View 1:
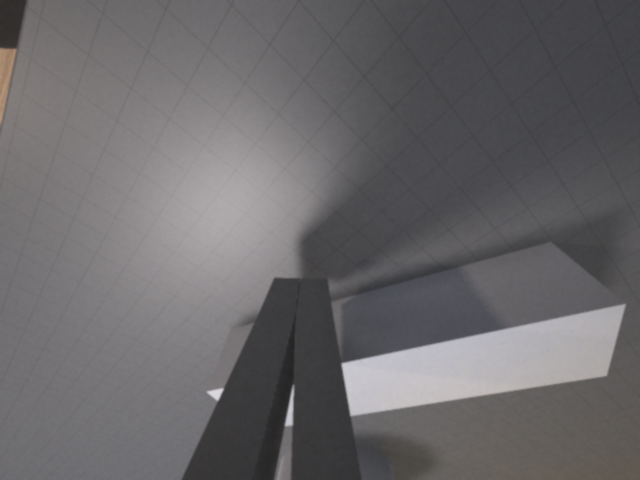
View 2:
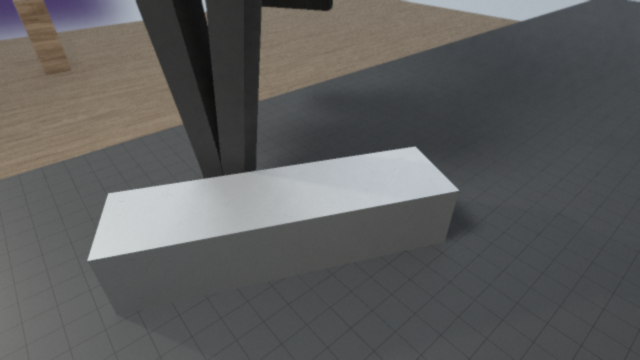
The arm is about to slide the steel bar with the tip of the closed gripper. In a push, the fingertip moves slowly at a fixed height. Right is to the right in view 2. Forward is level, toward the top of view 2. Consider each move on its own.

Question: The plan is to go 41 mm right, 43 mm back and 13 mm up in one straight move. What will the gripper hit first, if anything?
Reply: The steel bar

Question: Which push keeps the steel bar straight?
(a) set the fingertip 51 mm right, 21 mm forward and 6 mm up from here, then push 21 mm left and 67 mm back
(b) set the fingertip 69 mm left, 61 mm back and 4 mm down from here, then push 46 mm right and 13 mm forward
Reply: (b)

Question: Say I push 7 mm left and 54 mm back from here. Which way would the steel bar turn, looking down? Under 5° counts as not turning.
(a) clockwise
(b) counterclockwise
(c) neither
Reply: b

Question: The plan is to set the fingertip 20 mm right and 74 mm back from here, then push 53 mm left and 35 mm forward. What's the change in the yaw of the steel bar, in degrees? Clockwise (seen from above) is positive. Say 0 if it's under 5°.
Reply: 25

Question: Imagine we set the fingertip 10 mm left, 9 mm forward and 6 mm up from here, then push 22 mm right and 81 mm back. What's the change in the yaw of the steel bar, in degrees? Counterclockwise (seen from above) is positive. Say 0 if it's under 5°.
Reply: 44

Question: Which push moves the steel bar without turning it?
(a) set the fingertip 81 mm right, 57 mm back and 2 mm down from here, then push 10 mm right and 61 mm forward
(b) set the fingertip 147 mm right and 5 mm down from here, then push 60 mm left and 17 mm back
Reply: (b)

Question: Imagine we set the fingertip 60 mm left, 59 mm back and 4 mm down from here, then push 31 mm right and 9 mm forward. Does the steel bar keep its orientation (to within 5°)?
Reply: Yes

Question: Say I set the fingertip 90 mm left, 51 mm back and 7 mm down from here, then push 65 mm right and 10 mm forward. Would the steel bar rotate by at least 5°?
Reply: No.

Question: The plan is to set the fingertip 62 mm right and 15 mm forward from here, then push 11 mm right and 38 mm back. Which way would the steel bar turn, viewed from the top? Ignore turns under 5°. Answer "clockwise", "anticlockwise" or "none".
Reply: clockwise

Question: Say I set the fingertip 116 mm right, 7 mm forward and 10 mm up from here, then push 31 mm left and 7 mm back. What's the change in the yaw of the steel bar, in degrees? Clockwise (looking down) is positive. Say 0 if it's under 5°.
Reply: 0
